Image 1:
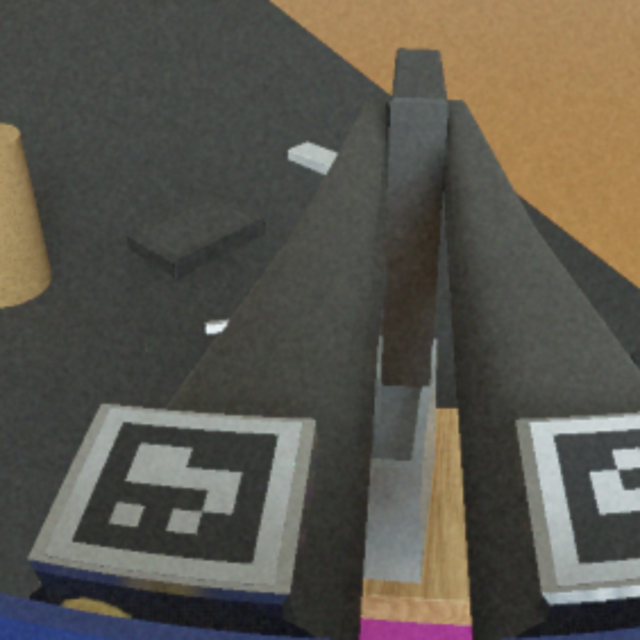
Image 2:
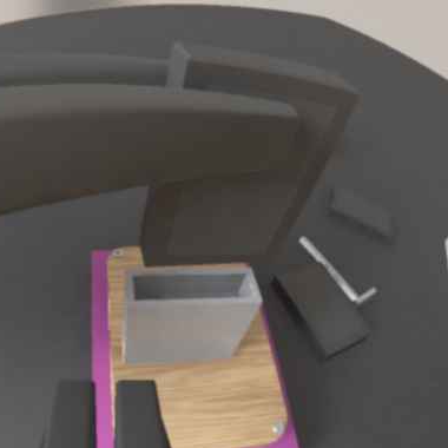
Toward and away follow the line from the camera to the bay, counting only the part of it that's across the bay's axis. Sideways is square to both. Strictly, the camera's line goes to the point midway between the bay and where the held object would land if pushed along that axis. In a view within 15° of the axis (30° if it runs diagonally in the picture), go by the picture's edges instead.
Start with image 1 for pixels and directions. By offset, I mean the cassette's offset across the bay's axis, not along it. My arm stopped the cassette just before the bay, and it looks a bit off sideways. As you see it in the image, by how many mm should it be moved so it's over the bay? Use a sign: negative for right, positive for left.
+2.2 mm

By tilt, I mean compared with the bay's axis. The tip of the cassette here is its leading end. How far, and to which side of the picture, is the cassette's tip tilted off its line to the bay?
3° to the left

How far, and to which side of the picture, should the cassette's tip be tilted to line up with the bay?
3° to the right

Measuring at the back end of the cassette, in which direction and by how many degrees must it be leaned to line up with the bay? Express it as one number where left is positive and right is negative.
+3°

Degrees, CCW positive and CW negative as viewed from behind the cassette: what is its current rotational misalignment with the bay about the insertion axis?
5°

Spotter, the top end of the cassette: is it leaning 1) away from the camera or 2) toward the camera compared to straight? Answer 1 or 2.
1

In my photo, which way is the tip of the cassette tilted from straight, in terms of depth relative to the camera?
Toward the camera
